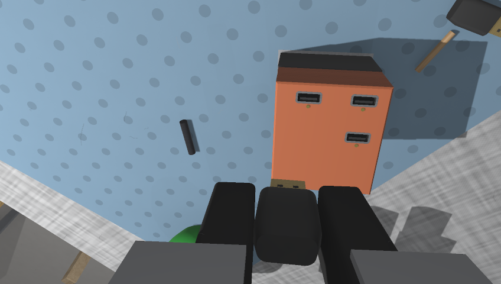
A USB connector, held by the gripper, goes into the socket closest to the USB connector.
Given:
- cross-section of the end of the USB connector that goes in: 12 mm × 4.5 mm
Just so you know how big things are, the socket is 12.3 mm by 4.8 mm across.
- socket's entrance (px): (308, 97)
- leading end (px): (287, 185)
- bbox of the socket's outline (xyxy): [297, 93, 320, 102]
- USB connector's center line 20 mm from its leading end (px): (287, 213)
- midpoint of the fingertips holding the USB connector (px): (285, 214)
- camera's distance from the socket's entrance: 19.1 cm
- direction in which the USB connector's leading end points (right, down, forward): [0.10, -0.29, 0.95]
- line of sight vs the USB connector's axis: 24°
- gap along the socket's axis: 81 mm
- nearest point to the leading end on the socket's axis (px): (315, 178)
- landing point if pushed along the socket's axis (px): (291, 103)

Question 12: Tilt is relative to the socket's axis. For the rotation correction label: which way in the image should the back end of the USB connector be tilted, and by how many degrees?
Left, 2°

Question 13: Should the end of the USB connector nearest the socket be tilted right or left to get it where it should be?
right

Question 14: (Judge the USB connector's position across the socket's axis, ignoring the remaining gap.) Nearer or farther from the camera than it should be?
farther

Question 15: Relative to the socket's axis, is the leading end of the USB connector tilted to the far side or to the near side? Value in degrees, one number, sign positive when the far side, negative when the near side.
11

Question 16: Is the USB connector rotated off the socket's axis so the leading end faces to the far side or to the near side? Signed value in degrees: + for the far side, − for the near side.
11
